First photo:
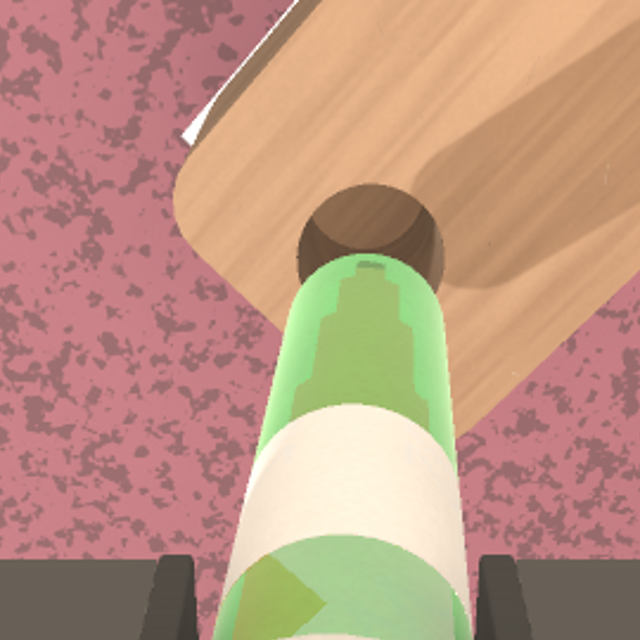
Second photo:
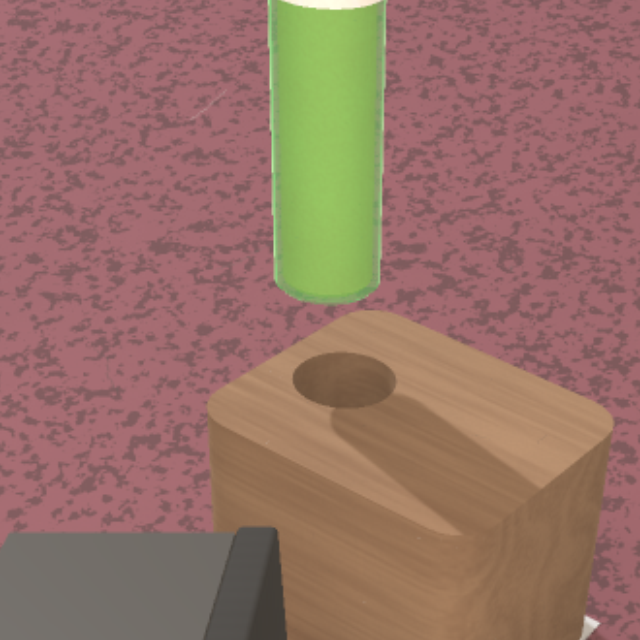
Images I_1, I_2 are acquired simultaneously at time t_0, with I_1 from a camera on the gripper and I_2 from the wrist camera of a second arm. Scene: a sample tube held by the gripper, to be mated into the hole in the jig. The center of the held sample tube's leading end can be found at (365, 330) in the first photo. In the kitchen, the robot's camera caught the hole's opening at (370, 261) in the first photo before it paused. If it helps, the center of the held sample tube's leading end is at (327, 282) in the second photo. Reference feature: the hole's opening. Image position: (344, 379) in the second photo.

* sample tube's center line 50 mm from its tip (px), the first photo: (354, 492)
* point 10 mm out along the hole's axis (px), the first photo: (372, 280)
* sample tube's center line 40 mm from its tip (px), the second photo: (327, 69)
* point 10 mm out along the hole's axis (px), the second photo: (345, 335)
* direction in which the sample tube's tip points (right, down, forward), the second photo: [-0.07, 0.76, 0.64]
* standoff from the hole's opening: 20.6 mm
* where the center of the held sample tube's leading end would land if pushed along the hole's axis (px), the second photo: (326, 377)
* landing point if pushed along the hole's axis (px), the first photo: (363, 286)

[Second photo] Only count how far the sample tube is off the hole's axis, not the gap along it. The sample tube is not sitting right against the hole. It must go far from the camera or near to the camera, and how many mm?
Near to the camera, by 0.7 mm.

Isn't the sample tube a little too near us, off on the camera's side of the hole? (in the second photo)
No

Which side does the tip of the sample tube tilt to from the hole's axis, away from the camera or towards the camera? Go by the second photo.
towards

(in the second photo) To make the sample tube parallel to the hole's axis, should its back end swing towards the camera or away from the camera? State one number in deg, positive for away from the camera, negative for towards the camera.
-2

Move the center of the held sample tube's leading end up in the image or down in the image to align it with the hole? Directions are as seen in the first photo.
up

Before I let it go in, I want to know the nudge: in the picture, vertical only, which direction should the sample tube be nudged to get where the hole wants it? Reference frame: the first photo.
Up
